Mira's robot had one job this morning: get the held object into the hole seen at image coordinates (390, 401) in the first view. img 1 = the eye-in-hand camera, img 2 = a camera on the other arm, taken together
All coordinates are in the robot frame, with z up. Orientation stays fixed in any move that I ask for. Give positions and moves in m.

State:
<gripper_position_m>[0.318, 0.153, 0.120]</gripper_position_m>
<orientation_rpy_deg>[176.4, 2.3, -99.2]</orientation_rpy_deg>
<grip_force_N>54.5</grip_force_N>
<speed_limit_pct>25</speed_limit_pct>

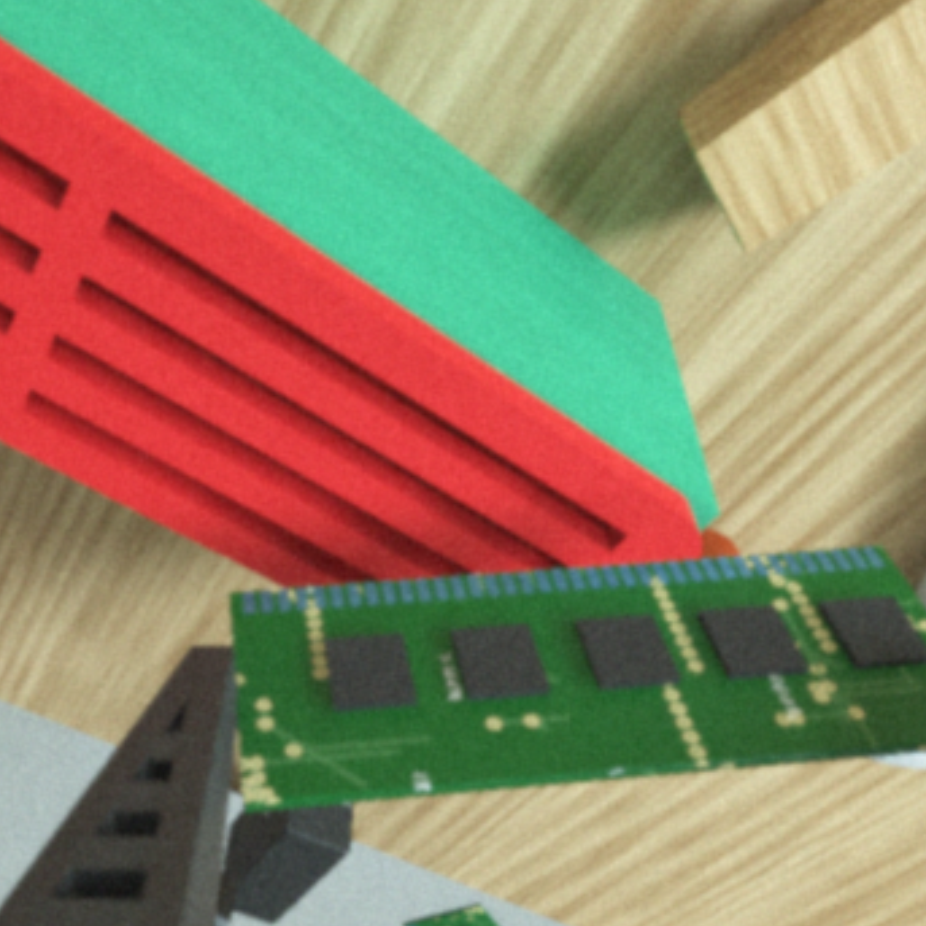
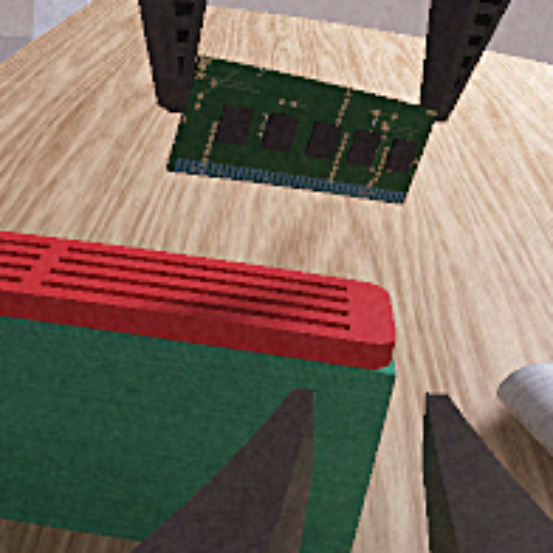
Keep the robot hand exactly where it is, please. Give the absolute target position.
[0.318, 0.153, 0.120]
